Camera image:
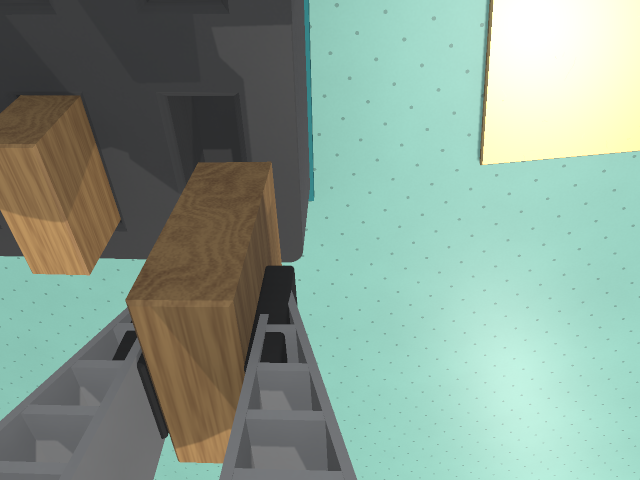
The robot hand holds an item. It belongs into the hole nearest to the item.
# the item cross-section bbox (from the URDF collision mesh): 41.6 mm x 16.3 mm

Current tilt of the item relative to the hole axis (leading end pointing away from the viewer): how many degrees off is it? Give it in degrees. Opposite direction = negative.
4.9

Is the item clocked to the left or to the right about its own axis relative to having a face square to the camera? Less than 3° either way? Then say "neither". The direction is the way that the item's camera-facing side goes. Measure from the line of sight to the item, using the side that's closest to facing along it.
Left

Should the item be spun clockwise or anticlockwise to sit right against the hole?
clockwise

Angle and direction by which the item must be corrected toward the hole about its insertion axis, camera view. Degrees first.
1.5° clockwise

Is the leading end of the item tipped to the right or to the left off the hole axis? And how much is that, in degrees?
Right, 1.9°

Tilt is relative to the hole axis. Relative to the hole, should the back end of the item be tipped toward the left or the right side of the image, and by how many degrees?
Toward the right side, 1.9 degrees
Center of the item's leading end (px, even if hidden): (246,237)
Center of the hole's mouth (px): (210,169)
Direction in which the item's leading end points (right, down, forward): [0.06, -0.56, 0.83]
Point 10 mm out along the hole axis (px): (202,190)
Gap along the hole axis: 26 mm
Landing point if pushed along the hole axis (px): (260,176)
